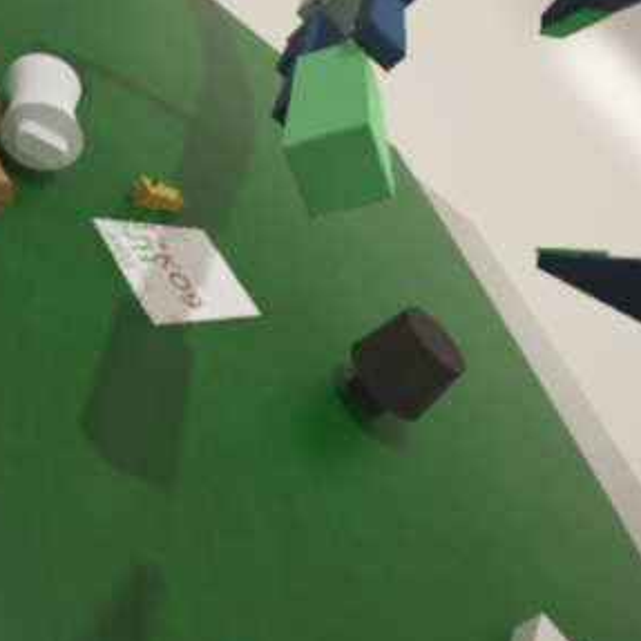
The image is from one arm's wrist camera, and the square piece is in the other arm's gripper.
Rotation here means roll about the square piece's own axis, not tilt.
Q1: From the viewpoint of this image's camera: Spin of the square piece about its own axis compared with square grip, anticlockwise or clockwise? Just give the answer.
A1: clockwise
